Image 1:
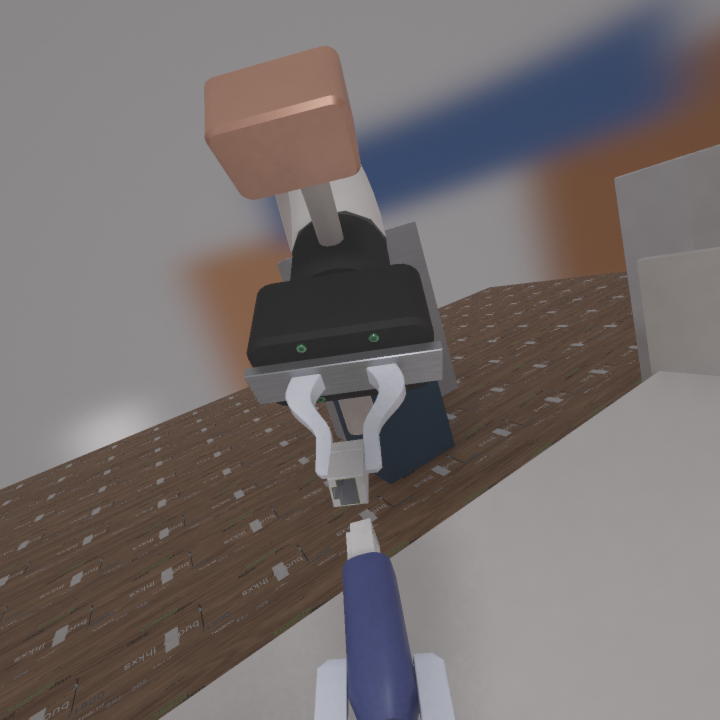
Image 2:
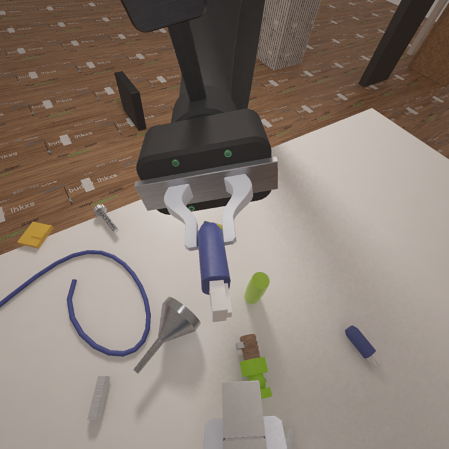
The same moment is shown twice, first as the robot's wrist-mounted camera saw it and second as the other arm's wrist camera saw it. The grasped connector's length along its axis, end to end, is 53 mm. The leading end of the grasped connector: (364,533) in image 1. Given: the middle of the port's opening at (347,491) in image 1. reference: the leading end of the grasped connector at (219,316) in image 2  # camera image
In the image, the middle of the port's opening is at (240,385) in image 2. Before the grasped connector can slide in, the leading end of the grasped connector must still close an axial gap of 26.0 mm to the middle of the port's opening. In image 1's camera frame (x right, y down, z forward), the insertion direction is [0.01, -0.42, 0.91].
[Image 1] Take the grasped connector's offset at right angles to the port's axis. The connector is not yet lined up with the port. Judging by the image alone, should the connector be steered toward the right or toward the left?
Toward the left
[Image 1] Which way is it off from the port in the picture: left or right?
Right
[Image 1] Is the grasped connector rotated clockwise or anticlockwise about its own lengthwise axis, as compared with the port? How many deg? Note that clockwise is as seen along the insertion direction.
6° anticlockwise
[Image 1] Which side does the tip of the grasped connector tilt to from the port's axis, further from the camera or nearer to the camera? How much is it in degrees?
2° further
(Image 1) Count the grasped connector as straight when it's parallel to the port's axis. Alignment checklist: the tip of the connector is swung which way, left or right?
left
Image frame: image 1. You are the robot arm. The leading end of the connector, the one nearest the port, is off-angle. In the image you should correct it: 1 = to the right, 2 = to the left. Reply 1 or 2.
1
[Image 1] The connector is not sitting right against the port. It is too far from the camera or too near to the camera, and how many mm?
Too near to the camera, by 6.5 mm.
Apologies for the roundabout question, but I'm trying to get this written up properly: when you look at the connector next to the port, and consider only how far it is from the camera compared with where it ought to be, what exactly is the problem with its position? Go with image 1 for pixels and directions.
It's too close to the camera
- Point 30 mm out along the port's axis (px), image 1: (344,557)
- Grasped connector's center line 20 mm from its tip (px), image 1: (371,589)
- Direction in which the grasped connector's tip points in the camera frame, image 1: [-0.09, -0.39, 0.92]
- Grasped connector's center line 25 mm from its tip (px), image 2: (213,269)
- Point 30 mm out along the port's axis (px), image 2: (236,311)
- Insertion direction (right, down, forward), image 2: [0.04, 0.73, -0.68]
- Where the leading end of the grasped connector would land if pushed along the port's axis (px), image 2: (221,383)
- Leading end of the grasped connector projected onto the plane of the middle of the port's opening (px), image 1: (364,478)
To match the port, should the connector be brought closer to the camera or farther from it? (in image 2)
Farther
